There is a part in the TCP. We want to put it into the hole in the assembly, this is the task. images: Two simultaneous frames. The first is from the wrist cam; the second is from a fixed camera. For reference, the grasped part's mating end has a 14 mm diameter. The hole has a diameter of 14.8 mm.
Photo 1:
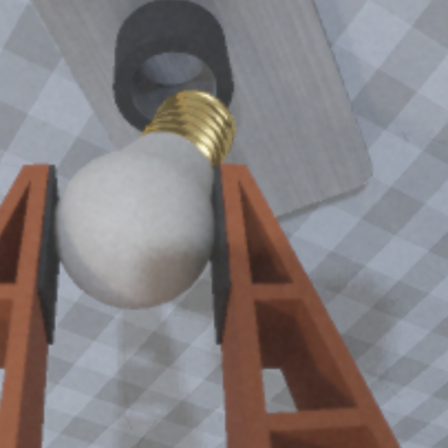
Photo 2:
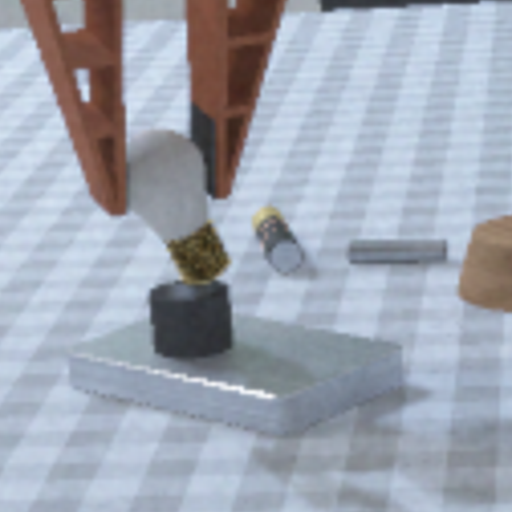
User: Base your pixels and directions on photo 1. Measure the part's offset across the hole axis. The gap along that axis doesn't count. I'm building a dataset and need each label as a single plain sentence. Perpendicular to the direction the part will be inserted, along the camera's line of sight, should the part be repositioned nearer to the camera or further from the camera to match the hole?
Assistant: It should be repositioned nearer to the camera.
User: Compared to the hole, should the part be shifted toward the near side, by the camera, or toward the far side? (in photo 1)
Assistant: Toward the near side, 4.2 mm.
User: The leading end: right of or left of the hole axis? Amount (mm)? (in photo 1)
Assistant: right, 3.7 mm
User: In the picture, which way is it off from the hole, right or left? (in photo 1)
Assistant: right
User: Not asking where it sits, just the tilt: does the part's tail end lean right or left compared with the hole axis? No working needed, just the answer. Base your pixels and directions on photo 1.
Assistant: left
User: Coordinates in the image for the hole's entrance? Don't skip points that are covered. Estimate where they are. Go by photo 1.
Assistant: x=173, y=89
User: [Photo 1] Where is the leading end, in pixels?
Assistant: x=198, y=123
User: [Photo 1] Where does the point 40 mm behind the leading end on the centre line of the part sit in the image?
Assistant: x=102, y=281
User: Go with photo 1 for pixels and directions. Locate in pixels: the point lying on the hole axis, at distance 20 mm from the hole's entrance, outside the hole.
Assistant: x=178, y=159
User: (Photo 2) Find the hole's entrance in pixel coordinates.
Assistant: x=188, y=290
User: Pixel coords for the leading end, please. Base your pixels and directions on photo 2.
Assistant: x=207, y=272
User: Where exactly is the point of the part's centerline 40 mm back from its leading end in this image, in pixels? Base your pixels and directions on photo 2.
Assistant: x=139, y=135
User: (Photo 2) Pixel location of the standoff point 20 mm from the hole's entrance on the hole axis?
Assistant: x=181, y=213
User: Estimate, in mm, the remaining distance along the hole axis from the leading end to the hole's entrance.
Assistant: 4.8 mm
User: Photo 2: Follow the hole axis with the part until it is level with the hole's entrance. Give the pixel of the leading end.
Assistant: x=209, y=290
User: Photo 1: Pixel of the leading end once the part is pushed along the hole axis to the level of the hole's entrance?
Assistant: x=196, y=108
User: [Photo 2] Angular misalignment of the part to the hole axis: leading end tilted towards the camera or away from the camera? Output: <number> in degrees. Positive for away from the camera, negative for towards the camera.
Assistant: 8
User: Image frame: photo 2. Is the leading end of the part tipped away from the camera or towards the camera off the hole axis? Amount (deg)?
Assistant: away, 8°
